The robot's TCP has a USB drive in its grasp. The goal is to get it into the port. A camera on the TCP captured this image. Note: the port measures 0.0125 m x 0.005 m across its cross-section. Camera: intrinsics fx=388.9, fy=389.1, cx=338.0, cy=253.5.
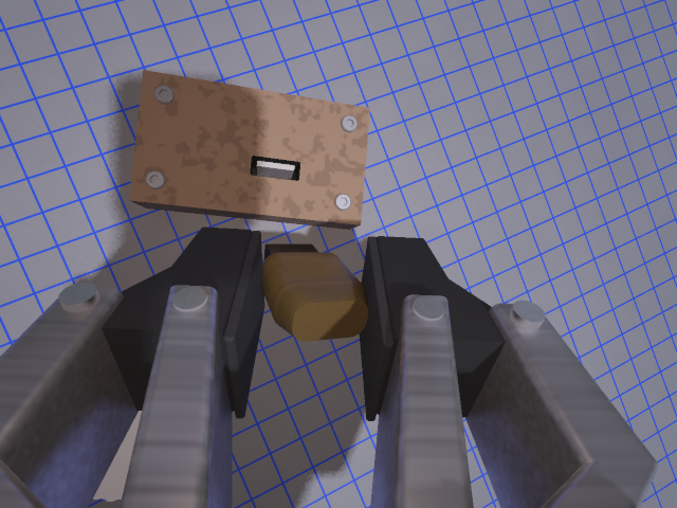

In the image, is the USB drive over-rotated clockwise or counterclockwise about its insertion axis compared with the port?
counterclockwise
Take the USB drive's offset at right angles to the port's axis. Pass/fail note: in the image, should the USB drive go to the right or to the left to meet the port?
To the left
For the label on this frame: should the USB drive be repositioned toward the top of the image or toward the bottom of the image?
Top
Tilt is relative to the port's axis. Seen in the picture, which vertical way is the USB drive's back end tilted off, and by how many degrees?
Down, 23°
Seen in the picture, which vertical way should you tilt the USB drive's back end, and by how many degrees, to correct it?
Up, 23°
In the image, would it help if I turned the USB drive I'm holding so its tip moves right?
Yes
